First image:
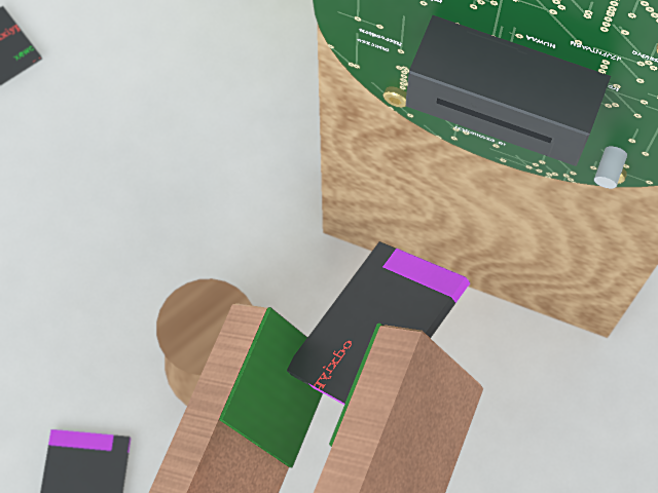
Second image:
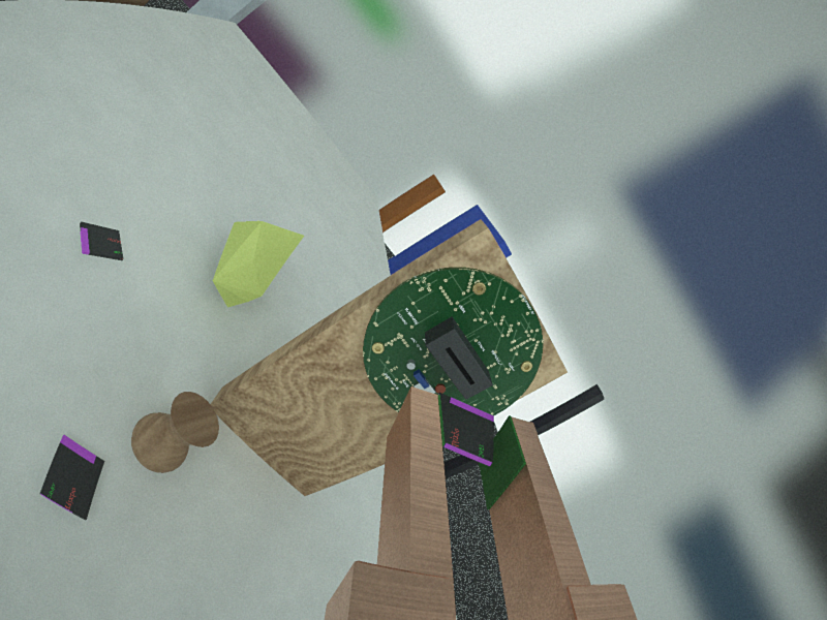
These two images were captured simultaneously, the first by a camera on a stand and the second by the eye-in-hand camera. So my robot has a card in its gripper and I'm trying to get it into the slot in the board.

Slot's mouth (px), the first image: [493, 120]
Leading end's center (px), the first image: [423, 261]
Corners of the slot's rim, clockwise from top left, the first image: [437, 97], [552, 138], [550, 143], [436, 103]
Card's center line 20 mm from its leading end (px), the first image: [363, 343]
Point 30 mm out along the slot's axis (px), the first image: [442, 251]
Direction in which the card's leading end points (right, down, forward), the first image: [0.59, -0.78, 0.22]
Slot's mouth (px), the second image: [460, 366]
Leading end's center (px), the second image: [465, 406]
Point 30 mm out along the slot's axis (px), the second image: [467, 405]
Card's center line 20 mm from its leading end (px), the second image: [461, 432]
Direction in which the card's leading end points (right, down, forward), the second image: [0.19, -0.23, 0.95]
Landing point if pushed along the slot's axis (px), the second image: [458, 362]
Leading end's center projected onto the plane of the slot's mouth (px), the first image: [481, 115]
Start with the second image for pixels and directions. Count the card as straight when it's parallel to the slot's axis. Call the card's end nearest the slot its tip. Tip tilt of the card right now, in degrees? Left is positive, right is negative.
-8.3°
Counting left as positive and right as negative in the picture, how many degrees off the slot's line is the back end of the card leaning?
8.3°
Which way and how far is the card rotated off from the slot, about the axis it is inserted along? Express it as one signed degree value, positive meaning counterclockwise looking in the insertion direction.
+35.2°
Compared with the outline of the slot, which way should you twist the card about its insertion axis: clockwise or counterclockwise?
Twist it clockwise.
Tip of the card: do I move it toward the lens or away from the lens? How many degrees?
Toward the lens, 12.2°
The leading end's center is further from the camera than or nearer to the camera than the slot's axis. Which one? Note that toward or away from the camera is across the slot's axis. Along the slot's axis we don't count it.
Nearer
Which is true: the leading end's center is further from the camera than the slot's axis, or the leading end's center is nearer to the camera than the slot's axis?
Nearer
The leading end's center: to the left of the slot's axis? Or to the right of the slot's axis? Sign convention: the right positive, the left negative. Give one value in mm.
-0.5
